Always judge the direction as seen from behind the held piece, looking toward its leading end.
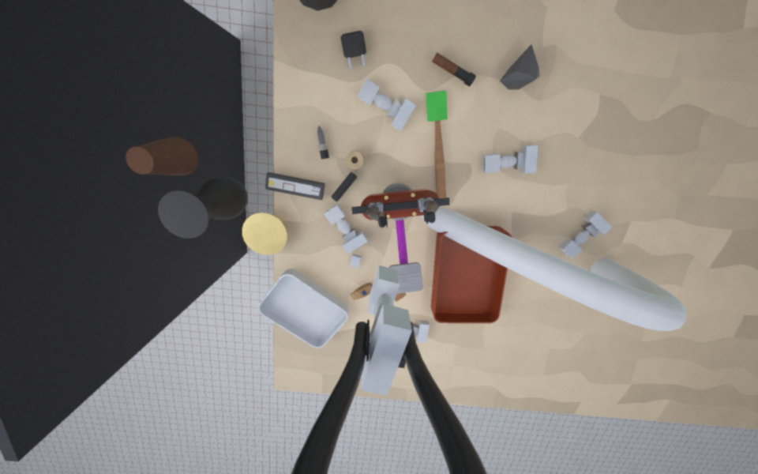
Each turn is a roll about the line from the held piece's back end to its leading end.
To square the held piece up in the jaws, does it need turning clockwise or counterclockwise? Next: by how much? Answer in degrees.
Counterclockwise, 17.6 degrees
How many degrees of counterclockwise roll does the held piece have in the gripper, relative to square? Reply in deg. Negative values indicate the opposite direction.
-17.6
